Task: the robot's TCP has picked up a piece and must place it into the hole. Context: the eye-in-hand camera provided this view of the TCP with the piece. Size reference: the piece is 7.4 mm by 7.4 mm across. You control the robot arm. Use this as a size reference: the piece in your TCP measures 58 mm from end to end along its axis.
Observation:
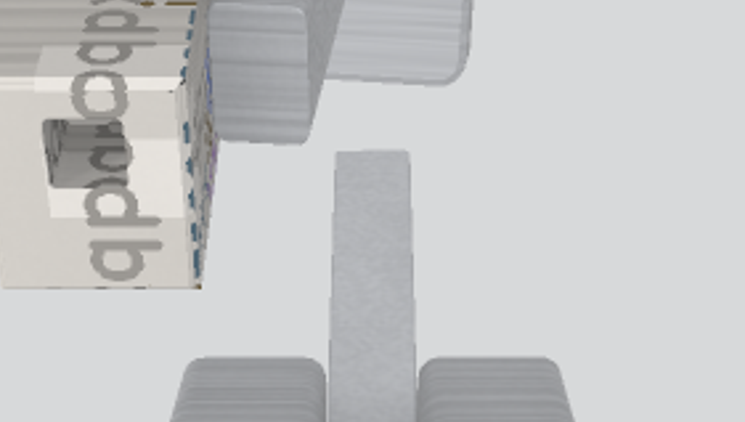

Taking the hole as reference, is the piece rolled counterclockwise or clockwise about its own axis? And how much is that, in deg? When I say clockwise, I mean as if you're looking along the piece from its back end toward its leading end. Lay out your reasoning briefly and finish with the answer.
Across its leading end, its midline runs from (335, 182) to (409, 182)
Matched to the hole, that would run from (335, 182) to (409, 182)
So it's rolled about 0°
=> 0°
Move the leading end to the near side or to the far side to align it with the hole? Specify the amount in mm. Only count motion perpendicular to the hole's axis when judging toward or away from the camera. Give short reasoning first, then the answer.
Leading end at (372, 182), hole at (85, 155)
Gap along the axis ≈ 7.3 mm
Pushed straight in, it lands at (372, 145)
Its miss has a component of 46.3 px to the near side
Scale that way ≈ 8.41 px/mm
Offset = 46.3 / 8.41 = 5.5 mm
=> Far side, 5.5 mm
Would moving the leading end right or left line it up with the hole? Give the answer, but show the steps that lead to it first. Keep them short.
Leading end at (372, 182), hole at (85, 155)
Gap along the axis ≈ 7.3 mm
Pushed straight in, it lands at (372, 145)
Its miss has a component of 283.9 px right
Scale that way ≈ 9.73 px/mm
Offset = 283.9 / 9.73 = 29.2 mm
=> Left
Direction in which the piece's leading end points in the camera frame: [0.00, -0.64, 0.77]
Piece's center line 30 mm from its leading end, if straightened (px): (373, 364)
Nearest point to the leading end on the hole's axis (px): (77, 192)
